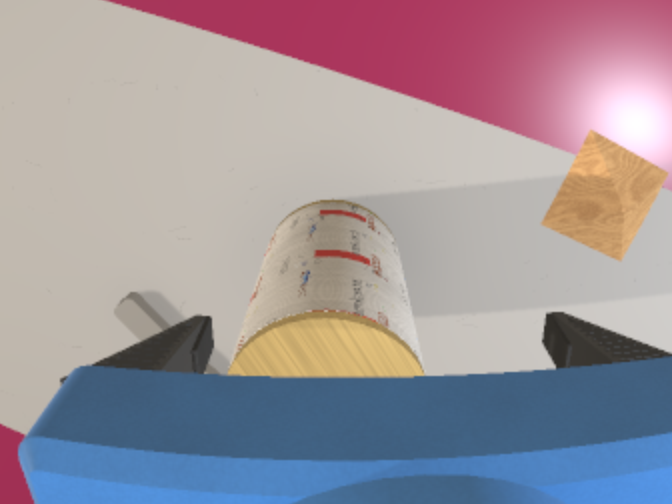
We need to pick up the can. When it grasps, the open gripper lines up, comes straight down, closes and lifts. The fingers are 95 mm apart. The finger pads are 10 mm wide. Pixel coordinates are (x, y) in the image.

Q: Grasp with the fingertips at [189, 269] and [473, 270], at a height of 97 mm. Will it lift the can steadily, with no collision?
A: No.
